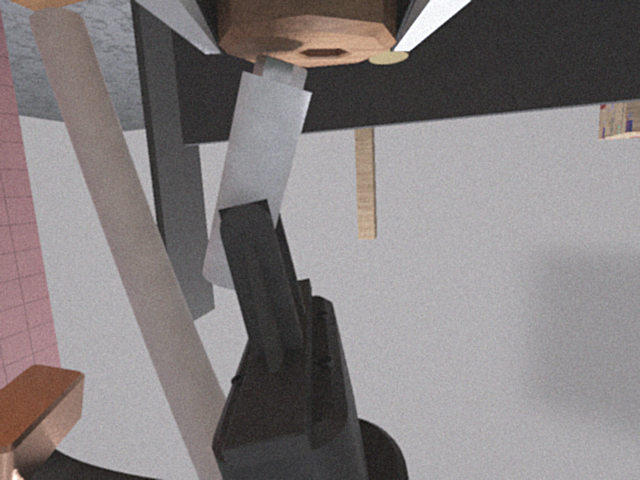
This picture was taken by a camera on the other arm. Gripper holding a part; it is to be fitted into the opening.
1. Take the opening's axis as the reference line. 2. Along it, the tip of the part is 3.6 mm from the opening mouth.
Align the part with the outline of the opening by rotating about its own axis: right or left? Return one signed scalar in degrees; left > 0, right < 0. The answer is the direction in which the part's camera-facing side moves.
0
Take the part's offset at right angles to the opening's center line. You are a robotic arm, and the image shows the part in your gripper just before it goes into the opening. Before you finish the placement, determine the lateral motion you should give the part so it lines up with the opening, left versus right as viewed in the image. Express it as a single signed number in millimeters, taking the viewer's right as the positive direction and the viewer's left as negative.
+11.9 mm
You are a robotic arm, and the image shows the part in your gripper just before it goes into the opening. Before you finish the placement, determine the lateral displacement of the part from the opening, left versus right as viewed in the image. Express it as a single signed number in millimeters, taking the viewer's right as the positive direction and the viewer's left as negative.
-11.9 mm
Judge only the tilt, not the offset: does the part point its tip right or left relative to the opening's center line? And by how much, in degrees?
Right, 17 degrees
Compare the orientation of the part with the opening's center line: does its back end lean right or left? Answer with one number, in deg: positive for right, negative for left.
-17
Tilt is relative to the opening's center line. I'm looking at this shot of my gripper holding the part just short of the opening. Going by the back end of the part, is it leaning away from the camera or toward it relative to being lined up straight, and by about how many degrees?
Away from the camera, 5°
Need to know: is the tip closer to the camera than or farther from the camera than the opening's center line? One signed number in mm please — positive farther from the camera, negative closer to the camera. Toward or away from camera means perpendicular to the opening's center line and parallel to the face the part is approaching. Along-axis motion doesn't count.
-9.4
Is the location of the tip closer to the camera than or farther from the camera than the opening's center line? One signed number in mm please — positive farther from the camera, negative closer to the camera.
-9.4
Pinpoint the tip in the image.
(282, 61)
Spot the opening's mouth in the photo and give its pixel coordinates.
(323, 54)
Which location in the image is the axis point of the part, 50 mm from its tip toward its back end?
(244, 224)
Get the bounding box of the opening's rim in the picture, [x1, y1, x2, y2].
[297, 48, 349, 59]
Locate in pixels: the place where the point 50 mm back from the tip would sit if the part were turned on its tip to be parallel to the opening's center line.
(289, 233)
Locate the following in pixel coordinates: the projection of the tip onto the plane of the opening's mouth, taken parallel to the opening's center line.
(281, 47)
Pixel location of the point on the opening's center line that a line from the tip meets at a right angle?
(323, 67)
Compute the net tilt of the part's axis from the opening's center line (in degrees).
18 degrees
